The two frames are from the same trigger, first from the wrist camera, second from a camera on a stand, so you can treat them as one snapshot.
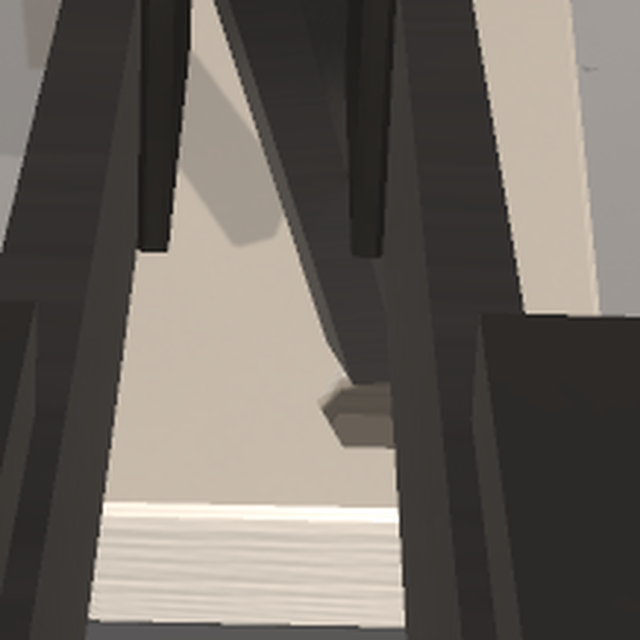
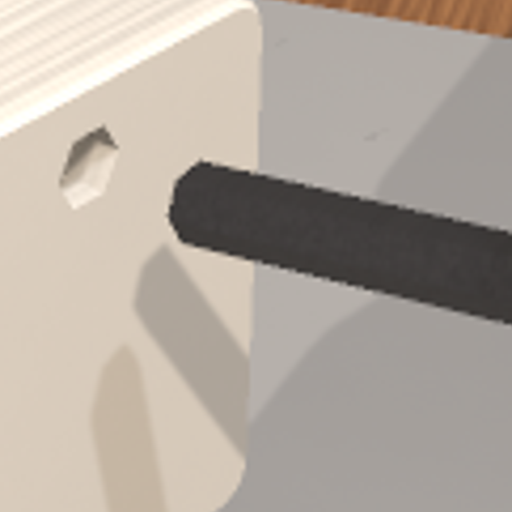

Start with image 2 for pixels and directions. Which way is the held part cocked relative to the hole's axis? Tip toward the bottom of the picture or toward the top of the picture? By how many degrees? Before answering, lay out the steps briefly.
Tip at (186, 200)
20 mm back along its center line: (391, 249)
If it were straight, that would be at (367, 285)
The difference has a component of 41.9 px toward the top of the picture
At about 11.92 px/mm, that's 41.9 / 11.92 = 3.5 mm
Its rear end leans asin(3.5 / 20) = 10° that way, so its tip points toward the bottom of the picture
Answer: 10° down

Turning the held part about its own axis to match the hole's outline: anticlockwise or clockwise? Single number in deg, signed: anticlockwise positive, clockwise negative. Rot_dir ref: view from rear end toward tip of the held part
0

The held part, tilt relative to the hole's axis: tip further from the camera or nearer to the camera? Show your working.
If it were straight, the held part would be seen about 57° from end-on
It's seen about 62° from end-on
Its rear end leans 62 - 57 = 5° further from the camera, so its tip points nearer to the camera
Answer: nearer

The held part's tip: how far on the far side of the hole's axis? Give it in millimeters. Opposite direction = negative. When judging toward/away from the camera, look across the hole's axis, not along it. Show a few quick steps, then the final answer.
Image 2: tip at (186, 200), hole at (88, 167)
Image 1: tip at (378, 341), hole at (370, 402)
Let g be the gap along the axis, d the offset away from image 2's camera, and s the offset downward in image 2
s ≈ -1.0 mm
In image 2 it looks 9.0 mm out along the axis: 0.82 g + 0.57 d = 9.0
In image 1 it looks 0.2 mm across the axis (right is positive): -0.85 d + 0.53 s = 0.2
Solving: g = 11.6 mm, d = -0.9 mm
Answer: -0.9
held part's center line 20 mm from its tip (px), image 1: (341, 212)
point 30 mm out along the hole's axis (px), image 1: (394, 184)
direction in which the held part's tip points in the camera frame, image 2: [-0.80, -0.20, 0.56]
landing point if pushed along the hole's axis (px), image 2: (88, 155)
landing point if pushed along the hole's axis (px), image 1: (370, 418)

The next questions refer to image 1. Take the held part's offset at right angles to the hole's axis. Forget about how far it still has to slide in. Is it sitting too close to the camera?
Yes
